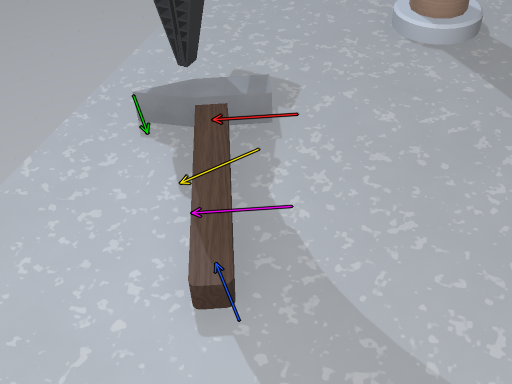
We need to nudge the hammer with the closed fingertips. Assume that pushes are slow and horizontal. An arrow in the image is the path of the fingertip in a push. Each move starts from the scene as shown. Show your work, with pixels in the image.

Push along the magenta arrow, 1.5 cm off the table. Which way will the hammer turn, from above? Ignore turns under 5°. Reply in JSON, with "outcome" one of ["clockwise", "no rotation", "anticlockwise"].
Center of mass: [216, 109]
Path: [291, 206] to [192, 213]
Looking along the push, its line passes 12.5 cm left of the center of mass.
Pushing on the left turns it clockwise.
Answer: {"outcome": "clockwise"}

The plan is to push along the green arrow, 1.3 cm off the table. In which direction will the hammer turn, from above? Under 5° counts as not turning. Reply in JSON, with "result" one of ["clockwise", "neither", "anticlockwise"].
Center of mass: [216, 109]
Path: [133, 95] to [147, 132]
Looking along the push, its line passes 6.1 cm right of the center of mass.
Pushing on the right turns it counterclockwise.
Answer: {"result": "anticlockwise"}
